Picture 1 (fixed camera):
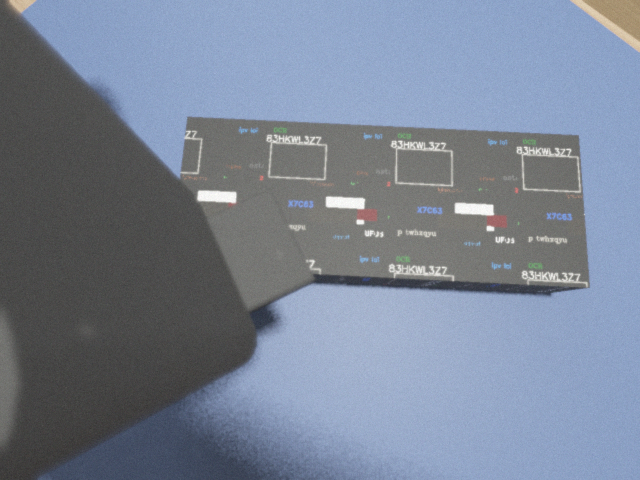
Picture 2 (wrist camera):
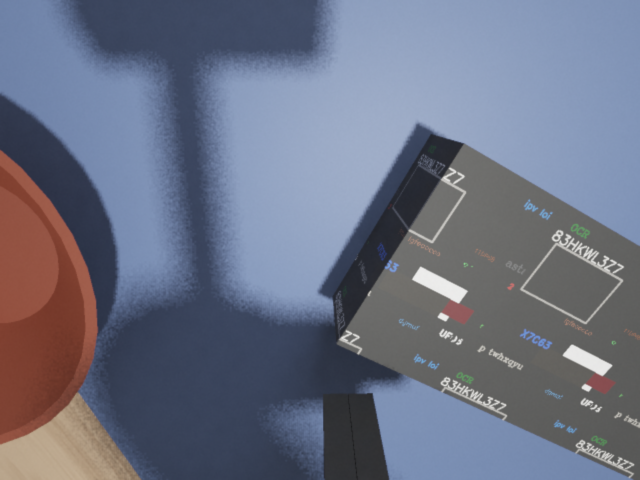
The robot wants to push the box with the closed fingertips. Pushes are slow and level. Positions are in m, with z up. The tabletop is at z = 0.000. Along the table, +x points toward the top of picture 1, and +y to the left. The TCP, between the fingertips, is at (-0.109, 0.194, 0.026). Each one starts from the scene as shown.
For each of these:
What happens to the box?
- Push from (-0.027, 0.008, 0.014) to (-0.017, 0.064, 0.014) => It slides, and turns counterclockwise by about 15° (seen from above).
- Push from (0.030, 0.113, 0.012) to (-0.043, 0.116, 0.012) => It slides along with almost no turn.
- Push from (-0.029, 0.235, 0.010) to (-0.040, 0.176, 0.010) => It slides along with almost no turn.
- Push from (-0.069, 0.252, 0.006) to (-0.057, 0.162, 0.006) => It slides along with almost no turn.
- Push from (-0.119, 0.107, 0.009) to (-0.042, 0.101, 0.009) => It slides, and turns counterclockwise by about 30° (seen from above).
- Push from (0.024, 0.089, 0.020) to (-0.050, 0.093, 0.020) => It slides, and turns clockwise by about 20° (seen from above).
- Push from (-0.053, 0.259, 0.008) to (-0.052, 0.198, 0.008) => It slides along with almost no turn.
